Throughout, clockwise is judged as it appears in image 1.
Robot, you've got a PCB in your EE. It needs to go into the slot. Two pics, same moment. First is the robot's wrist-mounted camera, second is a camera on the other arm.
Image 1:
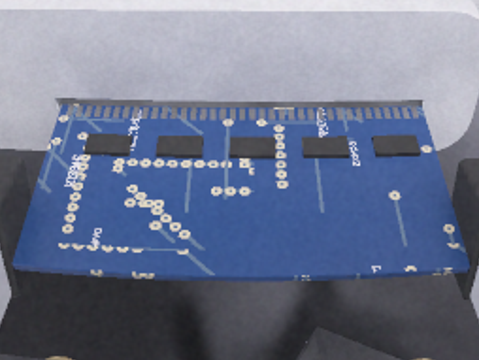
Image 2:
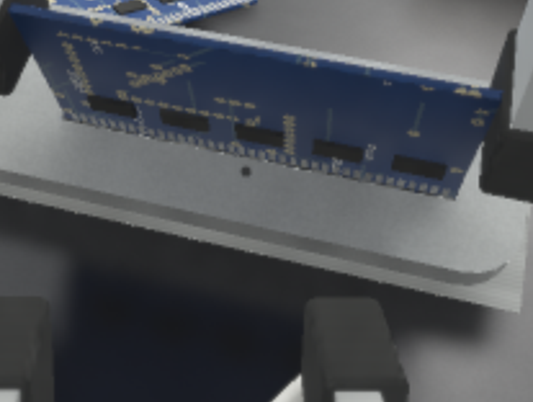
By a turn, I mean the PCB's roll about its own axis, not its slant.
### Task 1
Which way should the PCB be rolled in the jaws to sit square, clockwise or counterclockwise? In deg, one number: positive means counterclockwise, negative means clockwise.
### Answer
0
